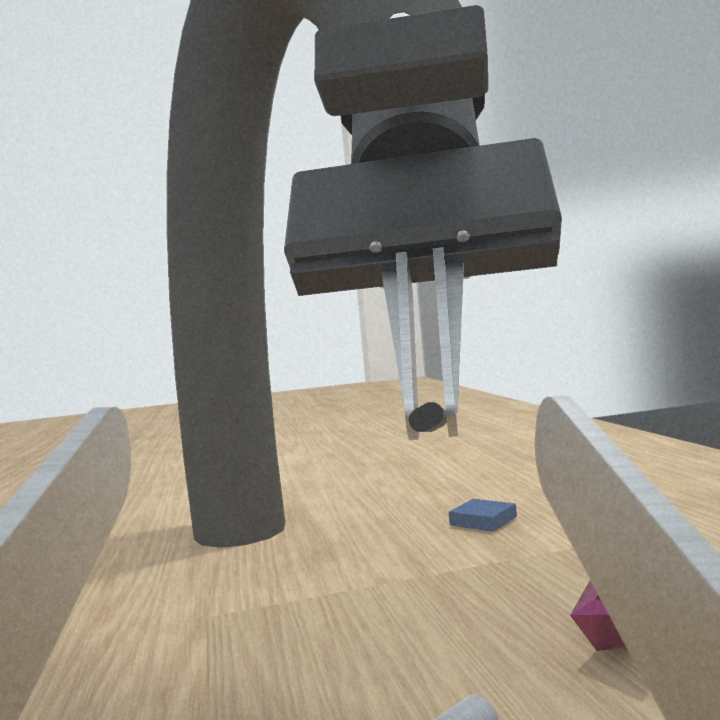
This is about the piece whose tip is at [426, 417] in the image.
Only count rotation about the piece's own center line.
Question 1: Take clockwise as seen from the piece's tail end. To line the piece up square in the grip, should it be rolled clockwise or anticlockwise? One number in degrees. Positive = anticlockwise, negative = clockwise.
24
